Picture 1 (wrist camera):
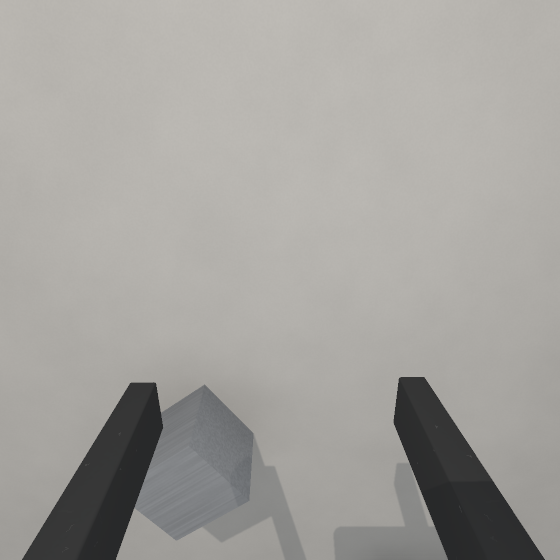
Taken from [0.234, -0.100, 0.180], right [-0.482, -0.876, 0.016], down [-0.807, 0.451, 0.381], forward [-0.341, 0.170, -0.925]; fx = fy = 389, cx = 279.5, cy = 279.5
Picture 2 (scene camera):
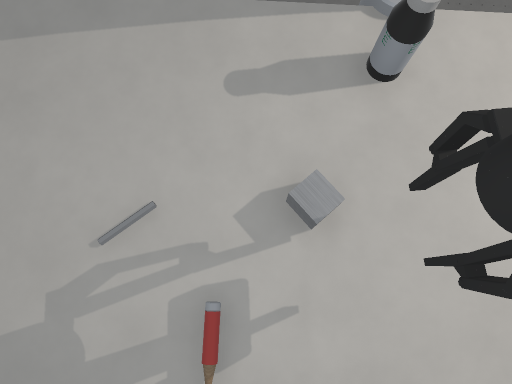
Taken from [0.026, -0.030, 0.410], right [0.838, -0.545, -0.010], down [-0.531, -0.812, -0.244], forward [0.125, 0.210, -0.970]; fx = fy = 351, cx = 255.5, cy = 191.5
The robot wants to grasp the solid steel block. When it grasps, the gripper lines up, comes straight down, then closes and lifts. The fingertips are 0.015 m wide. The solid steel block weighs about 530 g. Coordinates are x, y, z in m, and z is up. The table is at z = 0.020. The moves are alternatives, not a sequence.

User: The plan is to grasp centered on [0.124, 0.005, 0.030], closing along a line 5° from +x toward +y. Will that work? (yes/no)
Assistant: yes

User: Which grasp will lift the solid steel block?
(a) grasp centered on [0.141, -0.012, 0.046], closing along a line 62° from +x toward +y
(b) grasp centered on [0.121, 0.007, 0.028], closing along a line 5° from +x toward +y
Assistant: (b)

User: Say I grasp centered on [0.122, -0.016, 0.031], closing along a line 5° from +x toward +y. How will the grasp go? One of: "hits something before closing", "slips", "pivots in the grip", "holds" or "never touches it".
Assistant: holds

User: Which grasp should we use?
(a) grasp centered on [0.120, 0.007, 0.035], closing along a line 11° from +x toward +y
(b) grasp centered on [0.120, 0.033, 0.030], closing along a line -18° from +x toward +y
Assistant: (a)

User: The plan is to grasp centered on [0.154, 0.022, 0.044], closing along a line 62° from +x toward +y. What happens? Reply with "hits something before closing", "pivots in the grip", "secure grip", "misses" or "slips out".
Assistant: hits something before closing

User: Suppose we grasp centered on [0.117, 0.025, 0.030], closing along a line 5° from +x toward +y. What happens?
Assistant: It's held firmly, and lifts cleanly.
